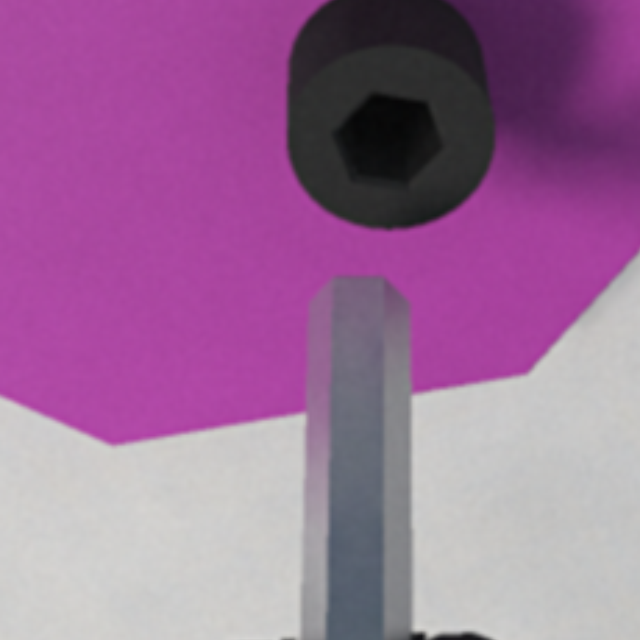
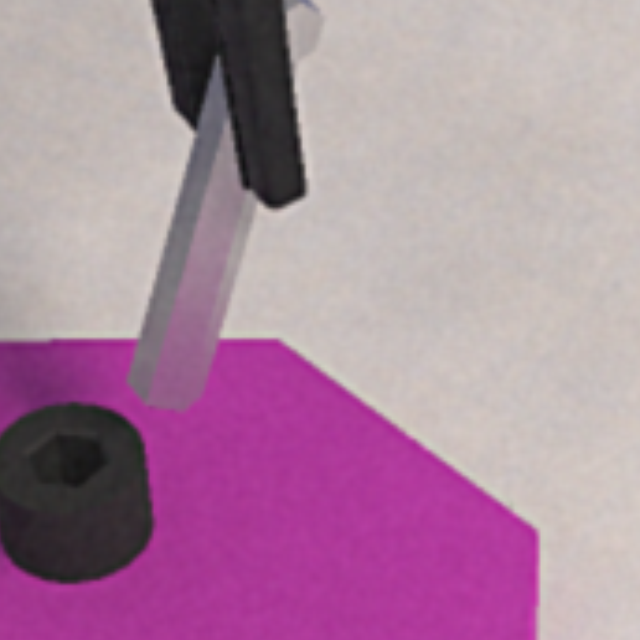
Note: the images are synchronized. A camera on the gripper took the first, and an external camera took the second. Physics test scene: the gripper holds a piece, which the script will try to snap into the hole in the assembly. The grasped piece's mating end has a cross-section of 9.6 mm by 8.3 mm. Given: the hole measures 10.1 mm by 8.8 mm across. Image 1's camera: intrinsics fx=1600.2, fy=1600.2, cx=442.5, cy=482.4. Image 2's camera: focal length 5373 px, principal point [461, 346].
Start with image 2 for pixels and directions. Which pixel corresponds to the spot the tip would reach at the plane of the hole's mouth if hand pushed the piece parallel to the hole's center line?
[168, 432]

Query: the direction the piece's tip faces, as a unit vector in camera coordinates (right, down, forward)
[-0.25, 0.79, 0.55]

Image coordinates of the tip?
[163, 392]

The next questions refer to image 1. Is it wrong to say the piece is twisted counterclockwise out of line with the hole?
No

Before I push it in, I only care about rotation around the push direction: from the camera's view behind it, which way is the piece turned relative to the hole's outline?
Counterclockwise

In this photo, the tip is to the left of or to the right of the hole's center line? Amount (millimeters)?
Left, 3.8 mm

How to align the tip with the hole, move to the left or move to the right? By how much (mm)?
Right, 3.8 mm

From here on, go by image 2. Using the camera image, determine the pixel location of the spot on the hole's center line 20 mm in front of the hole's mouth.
[51, 339]

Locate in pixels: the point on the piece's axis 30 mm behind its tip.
[219, 195]

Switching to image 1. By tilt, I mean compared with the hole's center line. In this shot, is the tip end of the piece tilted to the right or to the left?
It's tilted to the right.

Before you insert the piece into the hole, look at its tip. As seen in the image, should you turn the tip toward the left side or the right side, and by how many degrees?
The left side, 3 degrees

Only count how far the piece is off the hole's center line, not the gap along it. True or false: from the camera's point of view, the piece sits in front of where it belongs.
False

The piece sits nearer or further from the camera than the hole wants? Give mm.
Further, 12.4 mm.

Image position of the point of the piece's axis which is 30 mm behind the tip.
[357, 587]

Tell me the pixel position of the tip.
[359, 297]

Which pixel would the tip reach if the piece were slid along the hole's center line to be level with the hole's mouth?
[357, 255]

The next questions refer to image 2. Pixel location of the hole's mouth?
[67, 457]

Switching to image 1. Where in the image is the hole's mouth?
[391, 142]

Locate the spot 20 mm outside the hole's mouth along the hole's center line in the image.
[400, 266]

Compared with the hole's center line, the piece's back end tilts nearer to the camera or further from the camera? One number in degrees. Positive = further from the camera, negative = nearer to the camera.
+19
